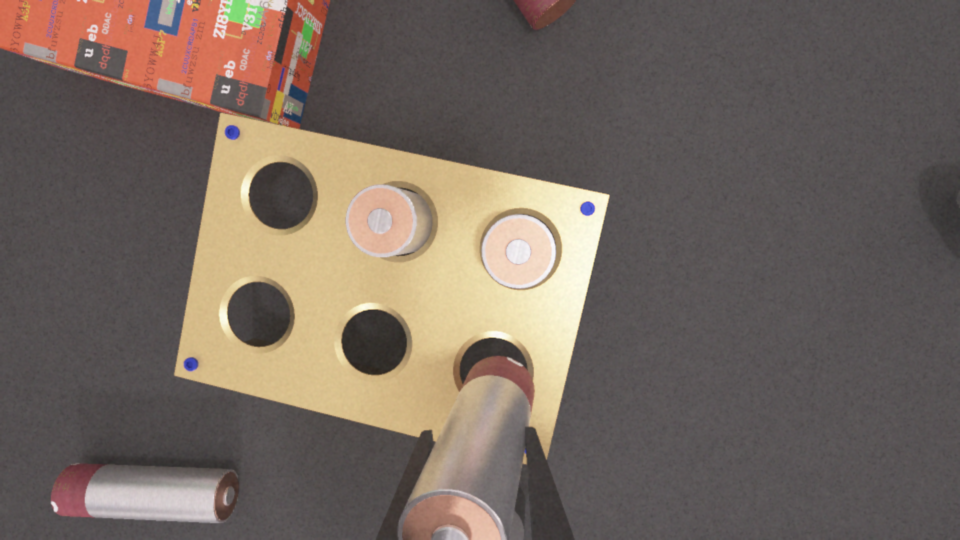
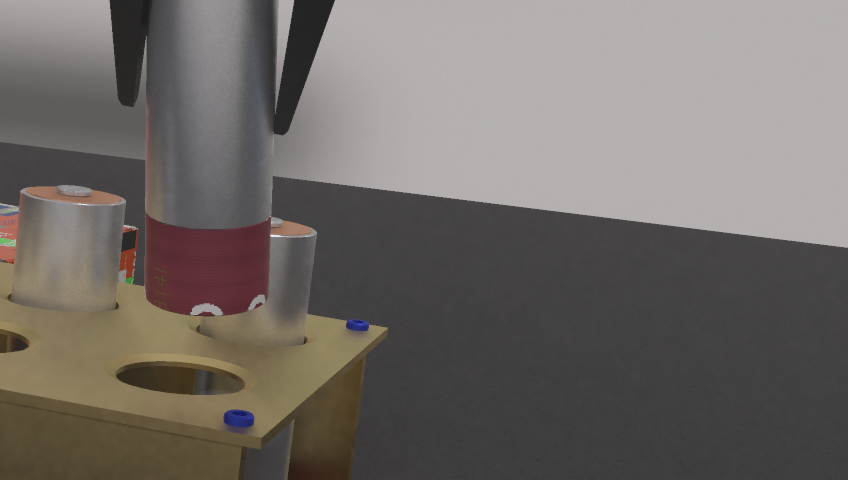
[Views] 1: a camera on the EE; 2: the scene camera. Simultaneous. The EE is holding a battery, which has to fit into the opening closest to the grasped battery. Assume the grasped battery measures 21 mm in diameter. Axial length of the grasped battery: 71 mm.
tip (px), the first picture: [499, 388]
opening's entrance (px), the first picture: [493, 371]
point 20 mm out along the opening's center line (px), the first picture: [488, 388]
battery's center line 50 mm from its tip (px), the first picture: [470, 481]
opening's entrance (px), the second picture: [181, 373]
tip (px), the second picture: [206, 296]
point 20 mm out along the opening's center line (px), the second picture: [193, 260]
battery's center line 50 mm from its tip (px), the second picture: [213, 3]
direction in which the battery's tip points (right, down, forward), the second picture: [-0.07, 0.95, 0.30]
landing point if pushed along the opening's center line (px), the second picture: [197, 377]
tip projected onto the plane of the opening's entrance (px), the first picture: [502, 376]
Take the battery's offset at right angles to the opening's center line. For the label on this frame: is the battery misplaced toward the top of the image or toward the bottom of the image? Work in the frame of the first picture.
Bottom
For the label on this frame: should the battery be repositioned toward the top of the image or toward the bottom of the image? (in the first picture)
Top
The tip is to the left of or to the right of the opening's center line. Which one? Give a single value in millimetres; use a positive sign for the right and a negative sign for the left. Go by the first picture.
3
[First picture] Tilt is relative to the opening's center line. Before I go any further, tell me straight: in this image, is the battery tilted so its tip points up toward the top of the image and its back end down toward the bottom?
Yes
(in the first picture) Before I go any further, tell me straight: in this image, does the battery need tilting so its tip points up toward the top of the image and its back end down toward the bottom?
No
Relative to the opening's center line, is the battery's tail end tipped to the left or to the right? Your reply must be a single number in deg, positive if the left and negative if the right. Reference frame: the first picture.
3.8
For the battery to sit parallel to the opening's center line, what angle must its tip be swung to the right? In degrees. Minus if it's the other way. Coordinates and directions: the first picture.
-3.8
